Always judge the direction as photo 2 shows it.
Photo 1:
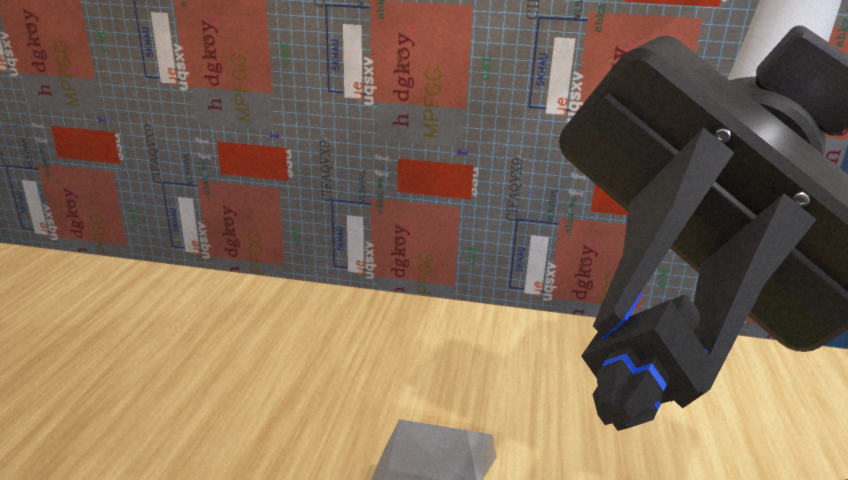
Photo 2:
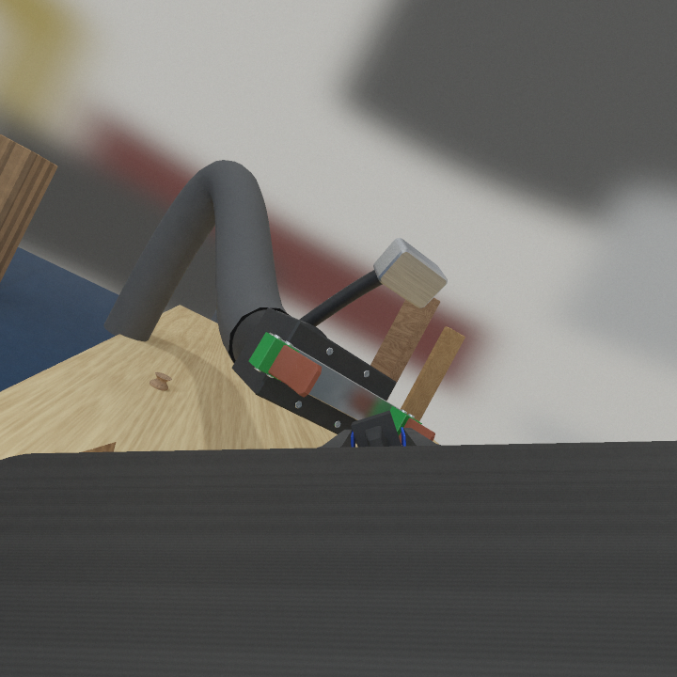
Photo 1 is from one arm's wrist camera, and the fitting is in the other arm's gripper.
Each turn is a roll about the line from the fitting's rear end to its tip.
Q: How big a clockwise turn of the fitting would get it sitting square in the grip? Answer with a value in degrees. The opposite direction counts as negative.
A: +16
